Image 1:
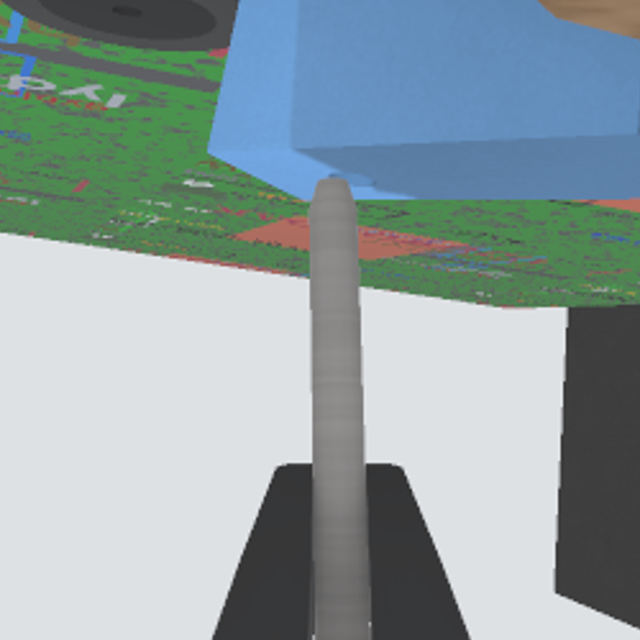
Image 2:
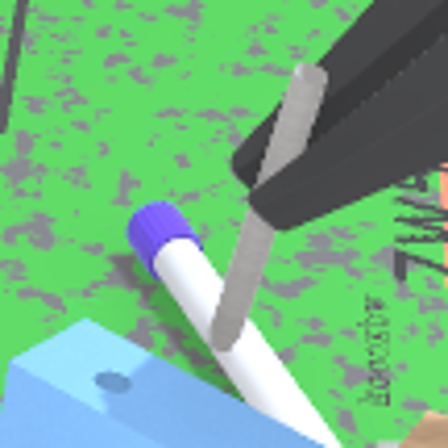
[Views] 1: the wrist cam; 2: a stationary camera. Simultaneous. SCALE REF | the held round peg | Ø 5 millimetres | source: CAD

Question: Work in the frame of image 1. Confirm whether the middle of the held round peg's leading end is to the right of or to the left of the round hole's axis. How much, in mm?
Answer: left, 2.2 mm

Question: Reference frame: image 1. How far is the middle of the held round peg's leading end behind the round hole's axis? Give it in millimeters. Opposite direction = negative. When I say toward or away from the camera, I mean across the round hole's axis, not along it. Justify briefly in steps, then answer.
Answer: Image 1: tip at (332, 181), round hole at (352, 179)
Image 2: tip at (221, 344), round hole at (113, 382)
Let g be the gap along the axis, d the offset away from image 1's camera, and s the offset to the right in image 1
s ≈ -2.2 mm
In image 1 it looks 0.6 mm out along the axis: 0.97 g + 0.26 d = 0.6
In image 2 it looks 15.2 mm across the axis (right is positive): -0.93 d + 0.36 s = 15.2
Solving: g = 5.2 mm, d = -17.2 mm
Answer: -17.2

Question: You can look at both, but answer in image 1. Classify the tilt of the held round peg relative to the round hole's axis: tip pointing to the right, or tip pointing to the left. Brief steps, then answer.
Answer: Tip at (332, 181)
30 mm back along its center line: (339, 487)
If it were straight, that would be at (280, 480)
The difference has a component of 59.2 px to the right
At about 10.54 px/mm, that's 59.2 / 10.54 = 5.6 mm
Its back end leans asin(5.6 / 30) = 11° that way, so its tip points to the left
Answer: left

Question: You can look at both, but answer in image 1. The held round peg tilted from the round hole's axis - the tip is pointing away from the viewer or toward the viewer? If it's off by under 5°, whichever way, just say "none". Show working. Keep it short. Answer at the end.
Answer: If it were straight, the held round peg would be seen about 75° from end-on
It's seen about 74° from end-on
Its back end leans 75 - 74 = 1° toward the viewer, so its tip points away from the viewer
Answer: none
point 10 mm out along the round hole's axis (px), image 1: (339, 260)
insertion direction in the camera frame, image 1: [0.19, -0.92, 0.33]
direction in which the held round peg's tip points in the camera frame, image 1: [0.00, -0.93, 0.37]
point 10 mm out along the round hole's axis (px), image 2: (122, 326)
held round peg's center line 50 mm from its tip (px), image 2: (305, 91)
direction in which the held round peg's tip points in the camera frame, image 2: [-0.12, 0.79, 0.60]
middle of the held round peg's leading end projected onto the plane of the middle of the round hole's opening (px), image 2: (215, 373)
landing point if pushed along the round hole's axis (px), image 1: (340, 135)

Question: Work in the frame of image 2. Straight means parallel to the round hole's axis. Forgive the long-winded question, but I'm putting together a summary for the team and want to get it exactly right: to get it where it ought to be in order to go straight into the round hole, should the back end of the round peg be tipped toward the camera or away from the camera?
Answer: Away

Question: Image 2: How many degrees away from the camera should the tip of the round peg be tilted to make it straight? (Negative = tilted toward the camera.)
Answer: -9°
